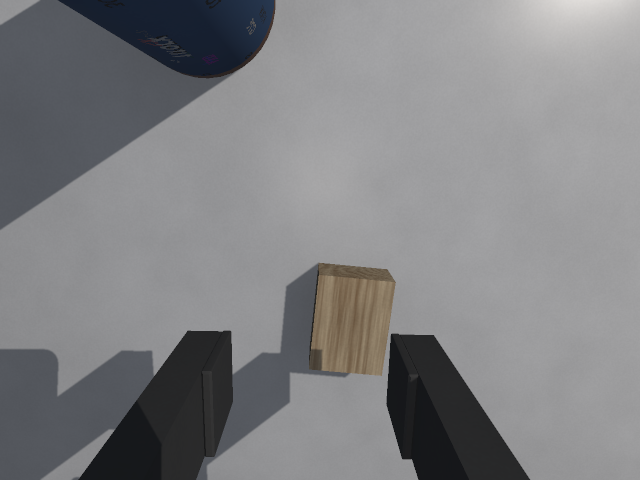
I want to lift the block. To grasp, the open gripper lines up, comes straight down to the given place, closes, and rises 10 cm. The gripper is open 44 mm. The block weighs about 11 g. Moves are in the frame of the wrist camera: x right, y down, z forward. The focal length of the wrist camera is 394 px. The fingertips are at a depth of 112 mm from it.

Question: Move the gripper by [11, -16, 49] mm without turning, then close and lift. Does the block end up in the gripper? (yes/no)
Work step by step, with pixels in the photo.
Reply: Open fingertips: [286, 289] and [394, 291]
Their height above the table: 4 mm
Way in: clear.
The fingers overlap it by 13 mm from their tips.
Width at the pads: 28 mm
Once gripped, the pads press on it head-on.
Weight: about 11 g
Center of mass: [349, 317], 12 mm horizontally from the middle of where it's gripped
The pads can hold that.
Answer: yes
